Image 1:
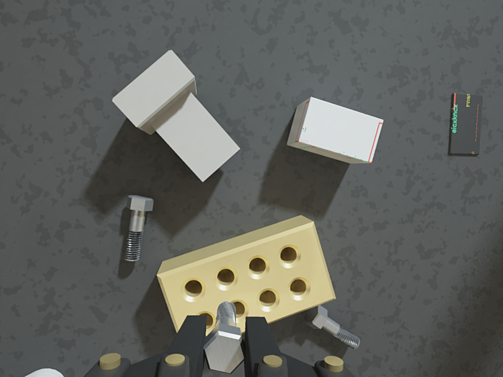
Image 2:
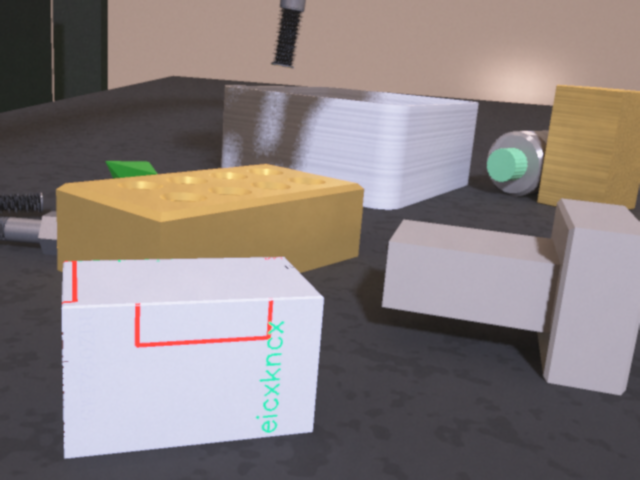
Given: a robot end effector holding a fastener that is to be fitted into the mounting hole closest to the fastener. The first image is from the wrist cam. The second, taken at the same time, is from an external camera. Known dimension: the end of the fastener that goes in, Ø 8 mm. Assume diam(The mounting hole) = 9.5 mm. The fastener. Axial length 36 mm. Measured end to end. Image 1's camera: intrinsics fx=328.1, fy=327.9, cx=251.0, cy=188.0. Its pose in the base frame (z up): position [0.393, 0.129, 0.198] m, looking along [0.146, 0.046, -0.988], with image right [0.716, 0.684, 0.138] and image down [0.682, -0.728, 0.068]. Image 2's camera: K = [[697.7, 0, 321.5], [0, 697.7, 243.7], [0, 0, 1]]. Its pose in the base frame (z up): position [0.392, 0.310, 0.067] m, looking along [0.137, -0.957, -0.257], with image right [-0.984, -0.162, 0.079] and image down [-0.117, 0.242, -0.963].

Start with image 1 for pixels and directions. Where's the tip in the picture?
(226, 309)

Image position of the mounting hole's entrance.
(226, 278)

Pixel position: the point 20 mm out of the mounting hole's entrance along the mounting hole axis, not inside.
(228, 292)

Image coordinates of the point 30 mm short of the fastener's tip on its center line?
(225, 344)

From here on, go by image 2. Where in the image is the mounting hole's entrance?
(270, 185)

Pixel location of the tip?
(282, 66)

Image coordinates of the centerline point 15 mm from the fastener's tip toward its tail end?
(290, 16)

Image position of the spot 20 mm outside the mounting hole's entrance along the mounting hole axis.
(274, 122)

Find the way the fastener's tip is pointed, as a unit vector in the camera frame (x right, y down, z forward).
[-0.18, 0.95, 0.26]

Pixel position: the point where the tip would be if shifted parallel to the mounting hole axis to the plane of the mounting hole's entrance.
(275, 185)

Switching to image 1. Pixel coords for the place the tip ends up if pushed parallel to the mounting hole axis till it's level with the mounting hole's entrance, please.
(222, 279)

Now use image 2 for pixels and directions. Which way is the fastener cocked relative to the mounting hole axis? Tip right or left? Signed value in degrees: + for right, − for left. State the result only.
-6

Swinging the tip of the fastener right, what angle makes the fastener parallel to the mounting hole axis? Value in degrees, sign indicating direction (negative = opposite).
6

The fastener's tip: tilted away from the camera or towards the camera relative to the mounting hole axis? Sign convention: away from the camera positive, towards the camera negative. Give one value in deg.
1

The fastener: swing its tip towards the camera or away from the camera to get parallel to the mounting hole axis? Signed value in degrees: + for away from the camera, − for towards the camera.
-1

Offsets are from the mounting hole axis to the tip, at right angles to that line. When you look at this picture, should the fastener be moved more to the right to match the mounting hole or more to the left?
left

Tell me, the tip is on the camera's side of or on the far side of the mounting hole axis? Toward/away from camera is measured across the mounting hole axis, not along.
Far side

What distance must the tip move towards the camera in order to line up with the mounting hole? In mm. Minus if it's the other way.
1.6
